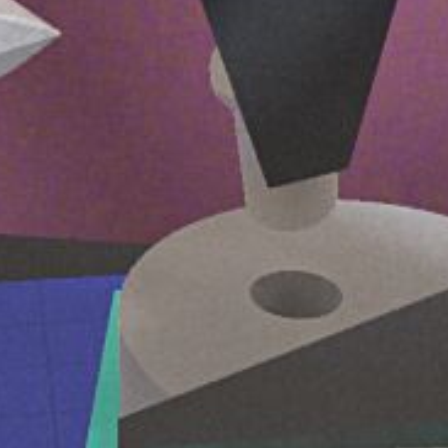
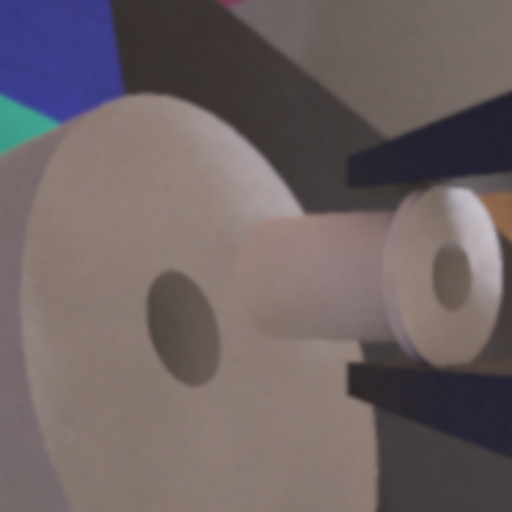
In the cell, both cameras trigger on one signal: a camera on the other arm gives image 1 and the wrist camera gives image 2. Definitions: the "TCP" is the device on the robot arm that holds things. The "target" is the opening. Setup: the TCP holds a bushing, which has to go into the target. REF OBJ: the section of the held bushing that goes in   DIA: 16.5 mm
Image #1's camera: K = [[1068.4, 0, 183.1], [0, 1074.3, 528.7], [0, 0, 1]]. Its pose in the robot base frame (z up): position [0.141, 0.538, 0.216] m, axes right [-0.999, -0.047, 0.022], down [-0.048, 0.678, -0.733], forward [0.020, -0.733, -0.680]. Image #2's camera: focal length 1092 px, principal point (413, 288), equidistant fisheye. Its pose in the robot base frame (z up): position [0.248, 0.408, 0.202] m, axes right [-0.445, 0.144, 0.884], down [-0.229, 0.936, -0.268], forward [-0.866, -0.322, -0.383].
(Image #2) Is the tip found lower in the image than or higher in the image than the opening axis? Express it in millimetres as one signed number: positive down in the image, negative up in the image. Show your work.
Tip at (278, 277), opening at (184, 328)
Gap along the axis ≈ 18.4 mm
Pushed straight in, it lands at (173, 312)
Its miss has a component of 18.6 px up in the image
Scale that way ≈ 6.92 px/mm
Offset = 18.6 / 6.92 = 2.7 mm
=> -2.7
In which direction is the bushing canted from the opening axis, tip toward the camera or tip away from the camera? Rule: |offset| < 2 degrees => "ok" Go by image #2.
Away
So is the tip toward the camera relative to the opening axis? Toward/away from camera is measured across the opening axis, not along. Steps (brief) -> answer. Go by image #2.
Image #2: tip at (278, 277), opening at (184, 328)
Image #1: tip at (291, 197), opening at (296, 294)
Let g be the gap along the axis, d the offset away from image #2's camera, and s the offset downward in image #2
s ≈ -2.7 mm
In image #2 it looks 14.2 mm out along the axis: 0.82 g + 0.57 d + 0.01 s = 14.2
In image #1 it looks -2.6 mm across the axis (right is positive): 0.89 d + 0.46 s = -2.6
Solving: g = 18.4 mm, d = -1.5 mm
=> Yes
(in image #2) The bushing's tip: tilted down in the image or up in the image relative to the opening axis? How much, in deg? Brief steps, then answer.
Tip at (278, 277)
20 mm back along its center line: (395, 276)
If it were straight, that would be at (408, 235)
The difference has a component of 35.3 px down in the image
At about 7.92 px/mm, that's 35.3 / 7.92 = 4.5 mm
Its rear end leans asin(4.5 / 20) = 13° that way, so its tip points up in the image
=> Up, 13 degrees
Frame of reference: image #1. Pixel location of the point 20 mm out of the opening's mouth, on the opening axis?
(306, 193)
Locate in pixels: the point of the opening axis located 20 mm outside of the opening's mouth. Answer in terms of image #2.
(299, 291)
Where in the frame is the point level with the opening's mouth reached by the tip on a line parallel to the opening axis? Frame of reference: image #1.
(282, 288)
